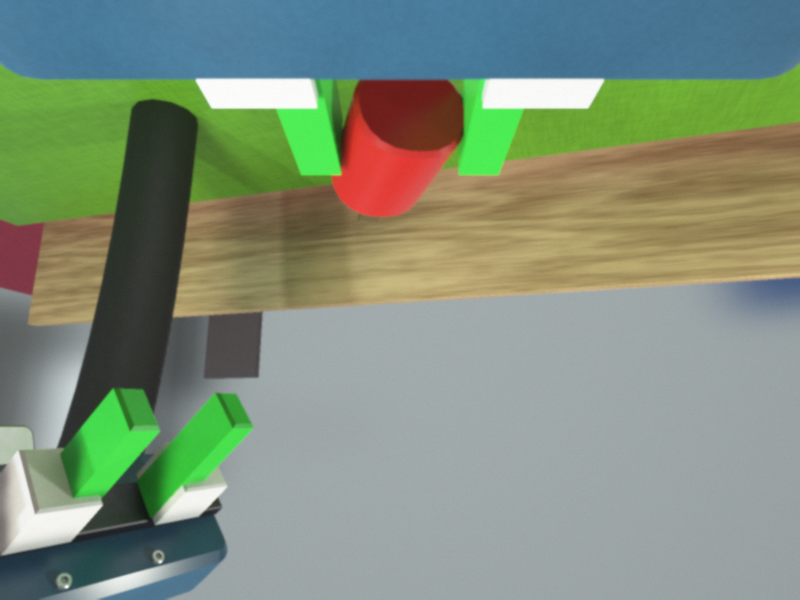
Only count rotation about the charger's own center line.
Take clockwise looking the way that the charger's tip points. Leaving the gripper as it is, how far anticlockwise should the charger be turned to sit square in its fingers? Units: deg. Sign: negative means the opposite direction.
-5
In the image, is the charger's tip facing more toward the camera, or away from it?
away
